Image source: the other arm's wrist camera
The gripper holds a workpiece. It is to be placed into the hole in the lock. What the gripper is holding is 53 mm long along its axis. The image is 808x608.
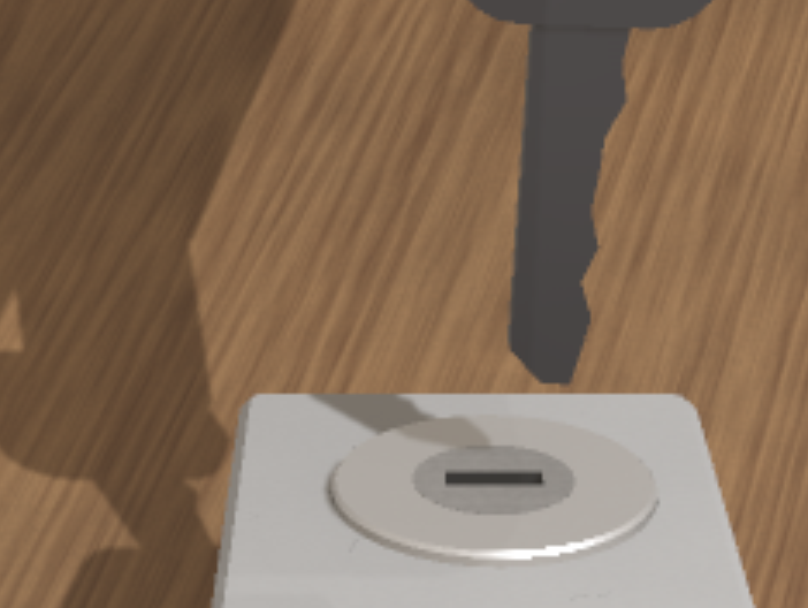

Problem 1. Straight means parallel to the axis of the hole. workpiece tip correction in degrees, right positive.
2.5
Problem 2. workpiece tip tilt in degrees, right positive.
-2.5
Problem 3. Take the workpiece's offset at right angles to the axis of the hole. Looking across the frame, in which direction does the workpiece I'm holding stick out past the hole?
To the right.
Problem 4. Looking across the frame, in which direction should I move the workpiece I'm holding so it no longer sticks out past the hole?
To the left.
